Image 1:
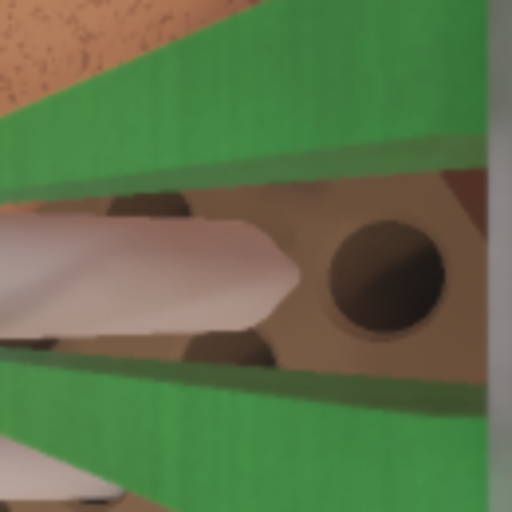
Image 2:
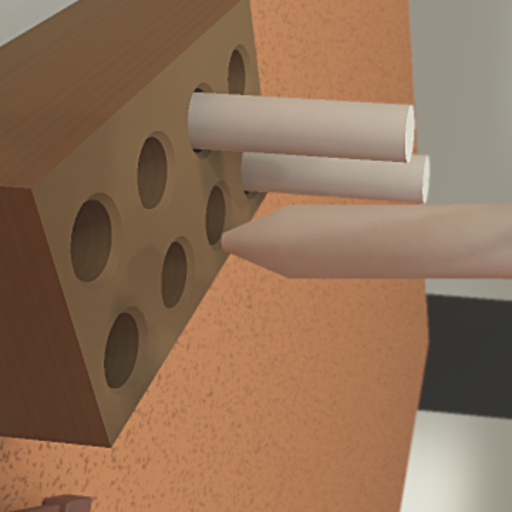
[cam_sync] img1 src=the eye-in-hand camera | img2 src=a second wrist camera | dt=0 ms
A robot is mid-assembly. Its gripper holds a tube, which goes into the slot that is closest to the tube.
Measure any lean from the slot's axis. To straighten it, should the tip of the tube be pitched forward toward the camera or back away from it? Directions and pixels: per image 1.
The tip should be pitched back away from the camera.
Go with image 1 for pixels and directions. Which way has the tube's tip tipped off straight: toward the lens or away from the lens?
Toward the lens, by 2°.
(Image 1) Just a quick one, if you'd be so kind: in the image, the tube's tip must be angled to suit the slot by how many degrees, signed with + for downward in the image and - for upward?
+5°
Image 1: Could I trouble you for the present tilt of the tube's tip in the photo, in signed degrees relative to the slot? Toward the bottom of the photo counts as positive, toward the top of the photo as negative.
-5°
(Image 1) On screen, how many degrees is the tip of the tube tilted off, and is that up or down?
5°, up
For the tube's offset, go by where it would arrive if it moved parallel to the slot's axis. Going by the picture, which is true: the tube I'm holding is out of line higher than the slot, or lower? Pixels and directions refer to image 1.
lower
